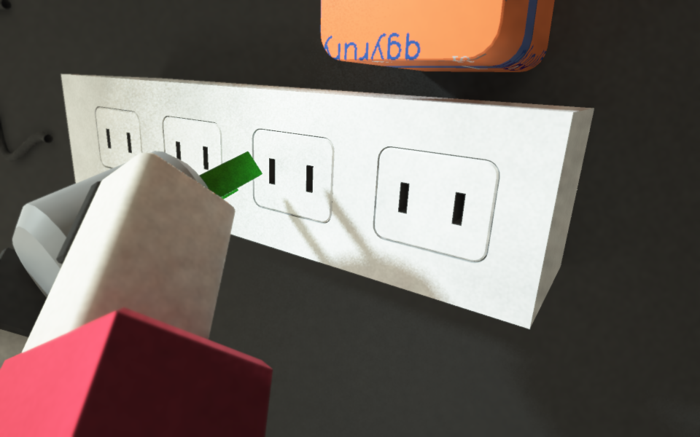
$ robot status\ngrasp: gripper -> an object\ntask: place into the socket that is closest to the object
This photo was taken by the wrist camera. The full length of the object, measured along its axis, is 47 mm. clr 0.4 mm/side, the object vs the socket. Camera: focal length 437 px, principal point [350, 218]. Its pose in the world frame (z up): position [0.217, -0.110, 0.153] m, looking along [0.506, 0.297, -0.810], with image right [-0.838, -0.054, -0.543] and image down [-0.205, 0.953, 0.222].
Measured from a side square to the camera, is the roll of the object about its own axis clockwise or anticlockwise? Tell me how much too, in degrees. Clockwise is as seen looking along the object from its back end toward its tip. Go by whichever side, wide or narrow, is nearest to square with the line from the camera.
5° anticlockwise
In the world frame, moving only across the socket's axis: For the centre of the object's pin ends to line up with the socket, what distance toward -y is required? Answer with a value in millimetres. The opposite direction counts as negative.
-1.3
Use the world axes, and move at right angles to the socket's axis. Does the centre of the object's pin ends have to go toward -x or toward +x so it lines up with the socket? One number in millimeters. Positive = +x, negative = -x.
-6.3
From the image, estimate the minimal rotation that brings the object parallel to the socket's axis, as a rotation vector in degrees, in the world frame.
[16, -3, 0]
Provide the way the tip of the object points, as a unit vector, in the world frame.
[-0.05, -0.28, -0.96]
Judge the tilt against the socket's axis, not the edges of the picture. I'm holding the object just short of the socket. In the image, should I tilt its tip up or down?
Down
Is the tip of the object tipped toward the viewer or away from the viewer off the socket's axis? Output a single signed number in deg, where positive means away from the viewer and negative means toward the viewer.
-8
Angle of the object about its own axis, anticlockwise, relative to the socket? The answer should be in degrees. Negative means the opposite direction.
32
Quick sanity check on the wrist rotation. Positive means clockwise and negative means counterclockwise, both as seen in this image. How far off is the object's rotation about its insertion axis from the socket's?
-32°
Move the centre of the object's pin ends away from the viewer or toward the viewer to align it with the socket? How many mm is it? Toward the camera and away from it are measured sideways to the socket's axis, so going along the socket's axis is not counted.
5.7 mm toward
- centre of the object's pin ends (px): [242, 172]
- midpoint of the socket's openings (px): [290, 175]
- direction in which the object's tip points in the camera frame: [0.58, -0.47, 0.67]
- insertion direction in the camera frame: [0.54, -0.22, 0.81]
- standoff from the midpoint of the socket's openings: 10.6 mm
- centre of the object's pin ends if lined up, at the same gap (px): [261, 181]
